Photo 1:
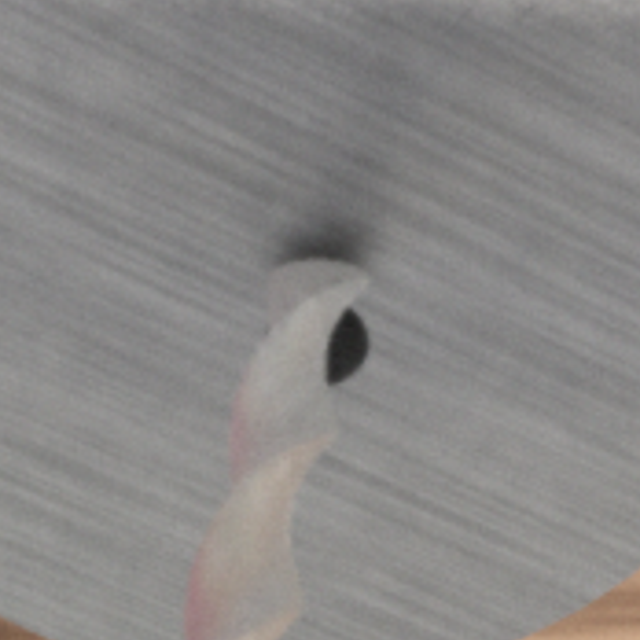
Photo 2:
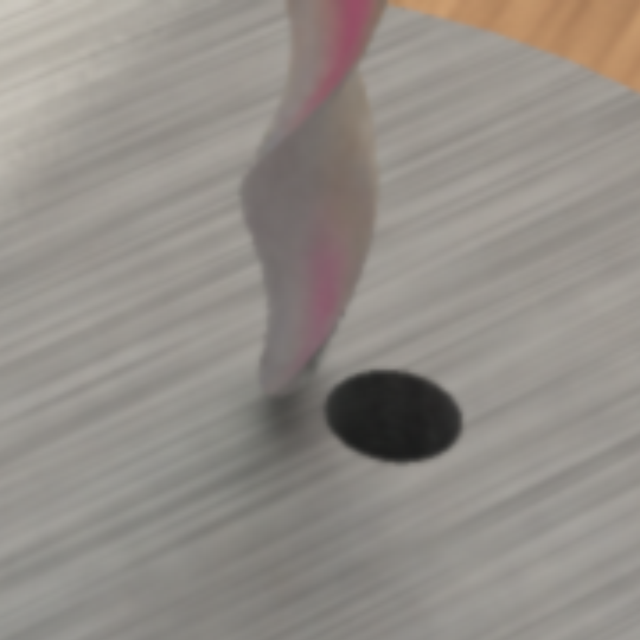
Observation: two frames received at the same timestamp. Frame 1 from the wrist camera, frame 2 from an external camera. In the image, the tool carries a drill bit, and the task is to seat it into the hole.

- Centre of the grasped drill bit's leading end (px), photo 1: (318, 280)
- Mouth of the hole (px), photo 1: (317, 341)
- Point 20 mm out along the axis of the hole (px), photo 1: (293, 532)
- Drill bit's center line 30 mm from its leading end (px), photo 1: (249, 577)
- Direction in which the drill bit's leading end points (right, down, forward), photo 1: [0.16, -0.72, 0.67]
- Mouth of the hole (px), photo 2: (393, 416)
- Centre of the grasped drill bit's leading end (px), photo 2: (294, 352)
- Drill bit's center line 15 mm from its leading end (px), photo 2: (316, 107)
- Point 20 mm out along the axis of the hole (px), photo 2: (442, 74)
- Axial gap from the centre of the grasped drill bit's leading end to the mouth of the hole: 1 mm
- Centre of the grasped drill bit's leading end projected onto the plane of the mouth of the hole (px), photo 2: (291, 375)
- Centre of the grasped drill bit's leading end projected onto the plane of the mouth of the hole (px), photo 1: (319, 267)
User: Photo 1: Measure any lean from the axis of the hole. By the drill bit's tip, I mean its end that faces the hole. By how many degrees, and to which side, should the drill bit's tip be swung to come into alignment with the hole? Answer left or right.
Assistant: 3 degrees, left
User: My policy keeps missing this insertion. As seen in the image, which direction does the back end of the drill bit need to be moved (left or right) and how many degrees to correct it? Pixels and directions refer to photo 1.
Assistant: Right, 3 degrees
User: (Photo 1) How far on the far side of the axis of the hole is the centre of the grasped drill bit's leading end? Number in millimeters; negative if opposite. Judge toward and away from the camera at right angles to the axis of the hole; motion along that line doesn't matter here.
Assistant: -5
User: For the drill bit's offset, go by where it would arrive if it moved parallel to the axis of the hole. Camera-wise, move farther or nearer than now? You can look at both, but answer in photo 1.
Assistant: Farther
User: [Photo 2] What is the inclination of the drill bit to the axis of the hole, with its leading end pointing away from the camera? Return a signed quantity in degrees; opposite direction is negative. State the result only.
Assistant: 3
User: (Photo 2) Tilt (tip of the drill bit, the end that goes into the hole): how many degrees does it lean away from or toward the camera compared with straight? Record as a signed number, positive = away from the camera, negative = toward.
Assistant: 3°
